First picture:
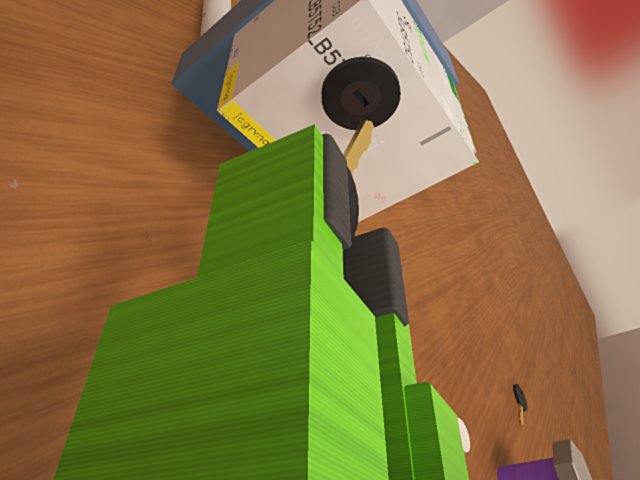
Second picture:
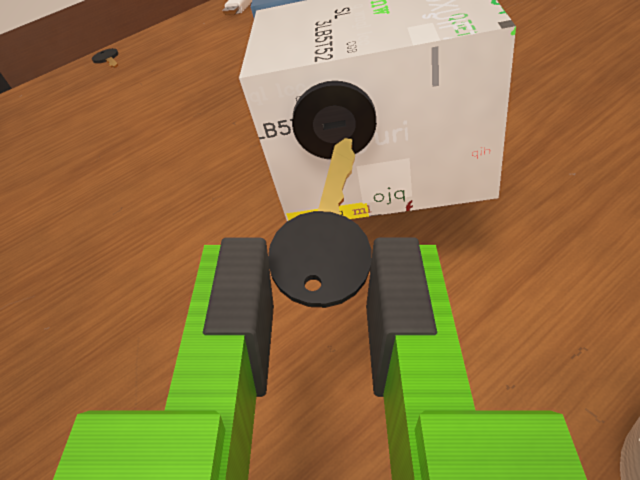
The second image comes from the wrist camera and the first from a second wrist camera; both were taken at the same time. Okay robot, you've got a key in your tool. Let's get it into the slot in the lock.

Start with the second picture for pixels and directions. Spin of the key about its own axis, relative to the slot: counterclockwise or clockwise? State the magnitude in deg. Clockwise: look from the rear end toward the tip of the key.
clockwise, 11 degrees
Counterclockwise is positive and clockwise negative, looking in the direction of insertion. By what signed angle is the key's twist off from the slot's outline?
-11°
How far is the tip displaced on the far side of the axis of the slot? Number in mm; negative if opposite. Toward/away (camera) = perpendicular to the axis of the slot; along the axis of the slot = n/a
-0.6
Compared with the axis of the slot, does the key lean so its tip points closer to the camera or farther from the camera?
closer
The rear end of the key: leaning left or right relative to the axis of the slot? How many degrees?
left, 14 degrees
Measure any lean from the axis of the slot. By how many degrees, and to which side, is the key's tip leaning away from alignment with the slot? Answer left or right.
14 degrees, right
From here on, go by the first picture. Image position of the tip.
[370, 125]
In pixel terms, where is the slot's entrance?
[360, 98]
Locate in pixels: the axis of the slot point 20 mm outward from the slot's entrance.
[364, 139]
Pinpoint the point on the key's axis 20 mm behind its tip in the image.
[350, 163]
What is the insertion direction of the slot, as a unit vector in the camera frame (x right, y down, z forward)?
[0.00, -0.77, 0.64]
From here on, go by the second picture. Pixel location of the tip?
[348, 141]
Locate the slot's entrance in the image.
[334, 124]
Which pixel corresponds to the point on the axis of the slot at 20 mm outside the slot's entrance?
[336, 166]
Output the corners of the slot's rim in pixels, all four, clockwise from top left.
[322, 123], [345, 119], [346, 126], [323, 129]
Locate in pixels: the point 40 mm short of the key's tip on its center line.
[316, 270]
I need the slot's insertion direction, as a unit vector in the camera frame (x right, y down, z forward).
[0.00, -0.71, 0.70]
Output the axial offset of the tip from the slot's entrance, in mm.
9.6 mm
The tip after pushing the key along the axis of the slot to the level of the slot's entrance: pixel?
[347, 122]
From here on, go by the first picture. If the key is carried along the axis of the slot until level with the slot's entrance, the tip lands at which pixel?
[368, 106]
